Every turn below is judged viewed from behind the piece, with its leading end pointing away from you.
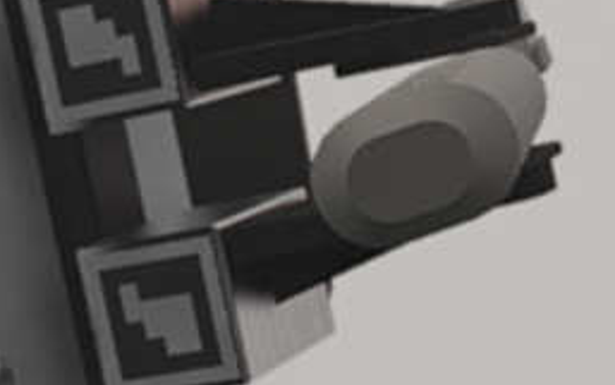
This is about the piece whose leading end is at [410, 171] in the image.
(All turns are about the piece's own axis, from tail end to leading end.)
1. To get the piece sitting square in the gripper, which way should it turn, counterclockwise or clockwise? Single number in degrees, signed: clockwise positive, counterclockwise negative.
-8
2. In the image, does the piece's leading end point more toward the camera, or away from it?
toward
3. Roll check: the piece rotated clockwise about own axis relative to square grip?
yes
